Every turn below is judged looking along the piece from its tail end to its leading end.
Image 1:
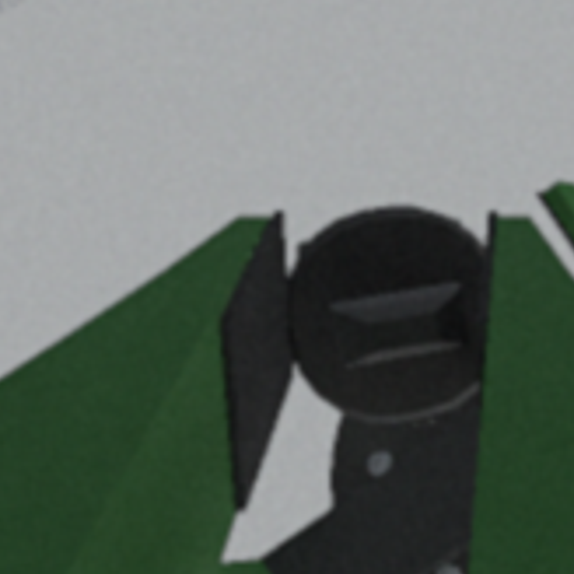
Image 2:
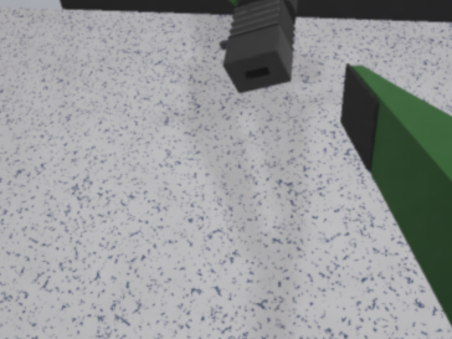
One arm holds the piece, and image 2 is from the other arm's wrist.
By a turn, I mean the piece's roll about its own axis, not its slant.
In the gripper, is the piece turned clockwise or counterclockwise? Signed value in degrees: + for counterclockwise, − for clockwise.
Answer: 9
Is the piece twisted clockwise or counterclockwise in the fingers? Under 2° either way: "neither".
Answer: counterclockwise
